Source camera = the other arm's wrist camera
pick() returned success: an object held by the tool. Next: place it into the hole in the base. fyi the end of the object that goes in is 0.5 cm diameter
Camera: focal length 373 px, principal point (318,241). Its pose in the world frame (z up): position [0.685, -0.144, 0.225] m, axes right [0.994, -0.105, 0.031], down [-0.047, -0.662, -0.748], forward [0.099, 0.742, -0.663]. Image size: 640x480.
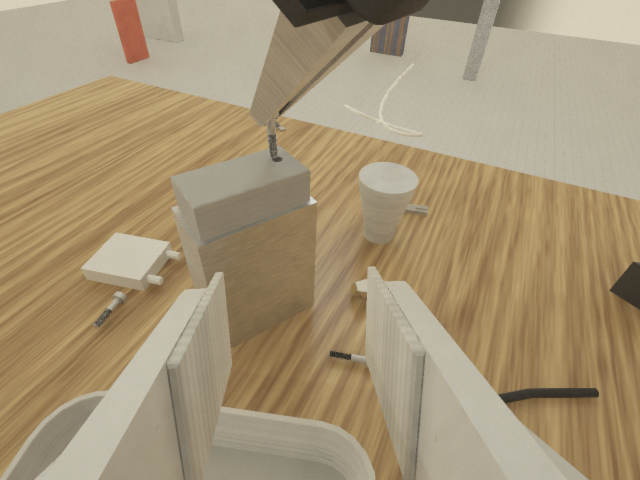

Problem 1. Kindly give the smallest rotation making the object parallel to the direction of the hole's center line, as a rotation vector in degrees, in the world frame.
[-2, 1, 0]
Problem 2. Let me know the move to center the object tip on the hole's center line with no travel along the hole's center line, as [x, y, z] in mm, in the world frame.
[2.1, -2.2, 0.0]
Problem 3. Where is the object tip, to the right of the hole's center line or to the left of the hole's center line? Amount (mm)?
2.1 mm left
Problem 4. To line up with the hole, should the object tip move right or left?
Right
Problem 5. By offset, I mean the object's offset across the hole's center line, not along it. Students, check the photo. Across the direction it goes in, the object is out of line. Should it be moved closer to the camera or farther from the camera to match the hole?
Closer
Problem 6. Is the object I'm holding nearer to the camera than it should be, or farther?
It's farther than it should be.
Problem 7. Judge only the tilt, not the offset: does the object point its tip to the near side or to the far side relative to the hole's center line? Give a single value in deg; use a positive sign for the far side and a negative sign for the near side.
2
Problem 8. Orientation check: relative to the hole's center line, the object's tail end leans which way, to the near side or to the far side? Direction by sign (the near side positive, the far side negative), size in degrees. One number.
2
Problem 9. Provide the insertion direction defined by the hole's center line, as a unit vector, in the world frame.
[0.00, 0.00, -1.00]
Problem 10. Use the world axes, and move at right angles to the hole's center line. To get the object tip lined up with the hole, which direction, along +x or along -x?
+x
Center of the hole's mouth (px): (277,159)
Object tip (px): (273,156)
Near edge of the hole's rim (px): (277,162)
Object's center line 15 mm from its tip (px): (271,132)
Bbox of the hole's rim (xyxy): [271, 156, 282, 162]
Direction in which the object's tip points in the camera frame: [-0.01, 0.73, 0.69]
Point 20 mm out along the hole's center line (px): (275,126)
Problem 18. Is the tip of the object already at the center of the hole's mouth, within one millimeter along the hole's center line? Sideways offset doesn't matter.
Yes
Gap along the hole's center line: 0.8 mm
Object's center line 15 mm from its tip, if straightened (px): (272,131)
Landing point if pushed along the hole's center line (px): (273,157)
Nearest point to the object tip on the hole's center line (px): (277,158)
